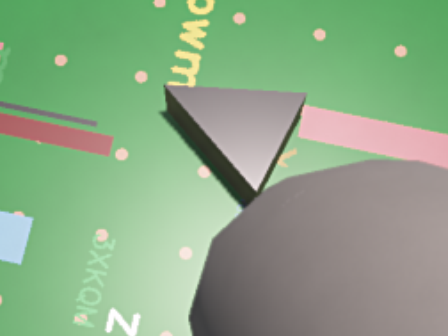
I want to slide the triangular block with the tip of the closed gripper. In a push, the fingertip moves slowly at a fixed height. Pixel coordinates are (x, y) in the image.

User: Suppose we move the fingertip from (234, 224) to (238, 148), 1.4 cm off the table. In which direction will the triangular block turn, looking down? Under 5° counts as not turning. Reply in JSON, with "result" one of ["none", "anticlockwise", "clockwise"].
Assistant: {"result": "anticlockwise"}
